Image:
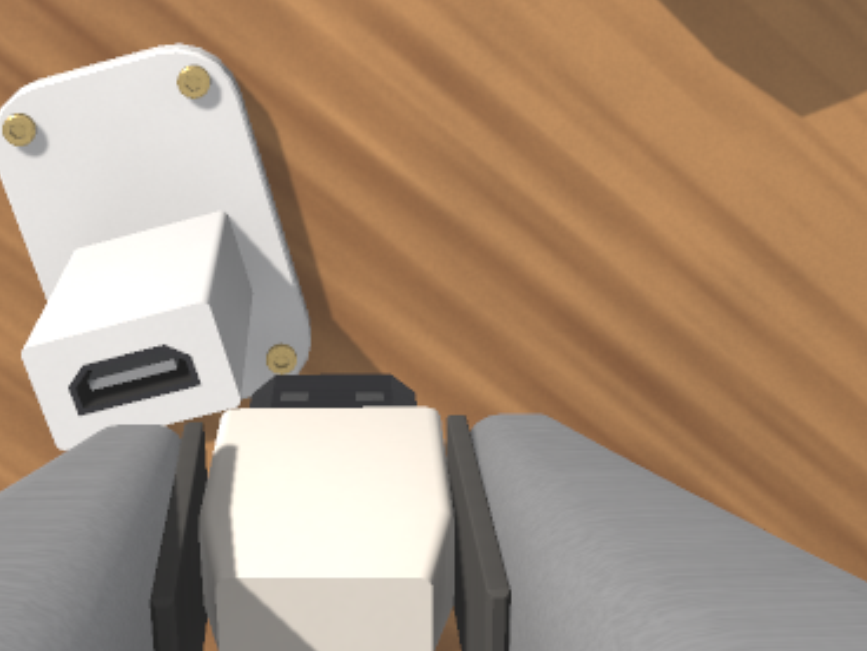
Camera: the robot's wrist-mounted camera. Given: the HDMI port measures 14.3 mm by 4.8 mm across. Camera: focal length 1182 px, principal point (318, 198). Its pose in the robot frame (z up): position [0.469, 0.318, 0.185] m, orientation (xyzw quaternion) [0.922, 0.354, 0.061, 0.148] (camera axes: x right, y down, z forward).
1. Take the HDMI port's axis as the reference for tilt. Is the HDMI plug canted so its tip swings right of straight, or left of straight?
Right
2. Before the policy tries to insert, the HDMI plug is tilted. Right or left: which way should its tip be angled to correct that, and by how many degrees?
Left, 2 degrees
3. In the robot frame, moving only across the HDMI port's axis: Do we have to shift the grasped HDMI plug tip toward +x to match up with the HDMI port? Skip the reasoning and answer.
no
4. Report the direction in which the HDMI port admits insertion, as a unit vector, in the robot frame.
[0.00, 0.00, -1.00]
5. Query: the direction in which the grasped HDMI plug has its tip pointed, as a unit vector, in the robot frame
[0.03, 0.03, -1.00]
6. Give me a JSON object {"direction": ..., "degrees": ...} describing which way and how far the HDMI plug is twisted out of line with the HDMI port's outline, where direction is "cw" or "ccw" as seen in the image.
{"direction": "cw", "degrees": 14}
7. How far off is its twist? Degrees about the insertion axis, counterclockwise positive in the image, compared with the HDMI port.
-14
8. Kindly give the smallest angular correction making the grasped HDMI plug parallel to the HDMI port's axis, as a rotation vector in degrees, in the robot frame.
[-2, 2, 0]
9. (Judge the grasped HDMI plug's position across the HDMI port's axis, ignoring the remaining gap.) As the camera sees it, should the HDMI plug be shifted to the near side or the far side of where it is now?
the far side
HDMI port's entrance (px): (131, 377)
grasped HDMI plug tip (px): (333, 396)
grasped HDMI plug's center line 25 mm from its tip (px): (326, 578)
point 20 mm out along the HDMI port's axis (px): (105, 463)
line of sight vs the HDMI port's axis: 28°
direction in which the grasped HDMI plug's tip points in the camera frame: [0.03, -0.32, 0.95]
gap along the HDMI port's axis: 41 mm
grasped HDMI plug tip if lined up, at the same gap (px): (67, 586)
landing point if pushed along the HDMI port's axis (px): (326, 232)
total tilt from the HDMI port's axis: 2°
